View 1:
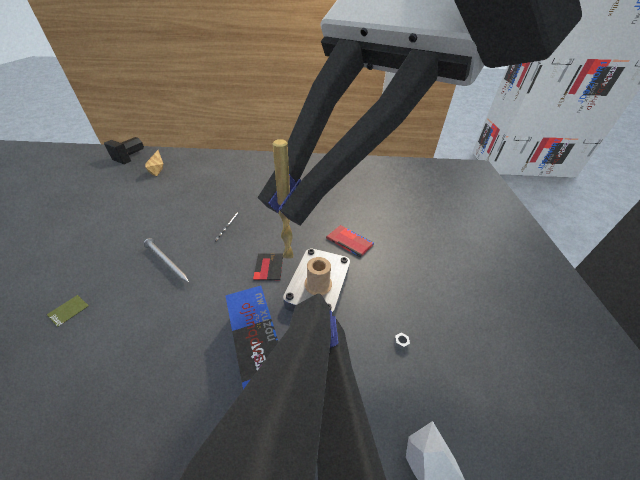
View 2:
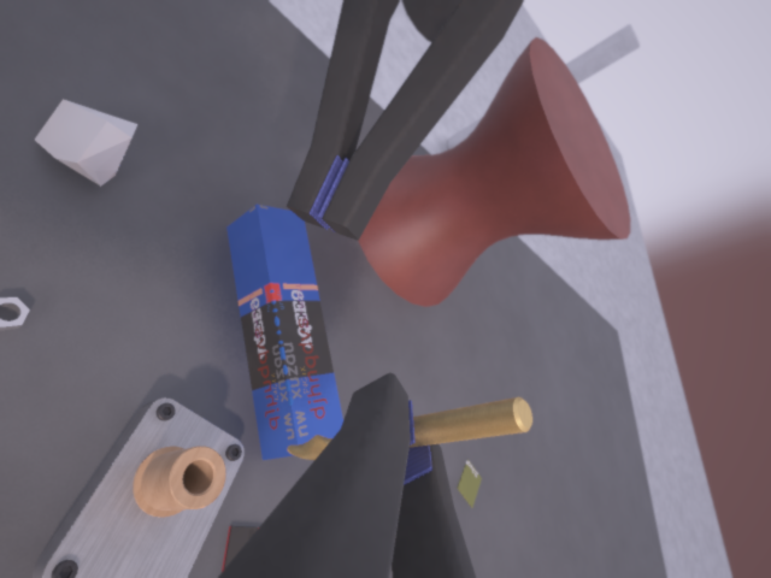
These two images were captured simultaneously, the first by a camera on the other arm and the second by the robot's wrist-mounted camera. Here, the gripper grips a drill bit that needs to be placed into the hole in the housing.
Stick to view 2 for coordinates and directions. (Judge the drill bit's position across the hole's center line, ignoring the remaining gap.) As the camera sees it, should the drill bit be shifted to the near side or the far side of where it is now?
the near side
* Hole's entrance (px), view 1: (318, 265)
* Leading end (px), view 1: (288, 256)
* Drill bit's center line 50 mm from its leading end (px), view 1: (283, 198)
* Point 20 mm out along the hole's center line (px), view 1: (319, 247)
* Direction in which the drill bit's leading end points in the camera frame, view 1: [-0.01, 0.74, 0.67]
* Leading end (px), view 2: (296, 450)
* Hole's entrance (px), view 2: (199, 476)
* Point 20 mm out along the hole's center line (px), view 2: (231, 472)
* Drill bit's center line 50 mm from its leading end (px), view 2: (408, 432)
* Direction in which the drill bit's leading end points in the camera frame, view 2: [-0.72, 0.31, 0.62]
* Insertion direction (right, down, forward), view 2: [-0.72, 0.31, 0.62]
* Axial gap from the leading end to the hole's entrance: 19.4 mm
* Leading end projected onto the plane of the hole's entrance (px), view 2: (263, 455)
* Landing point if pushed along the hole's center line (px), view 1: (289, 274)
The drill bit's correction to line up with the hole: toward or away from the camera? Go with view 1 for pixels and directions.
Away
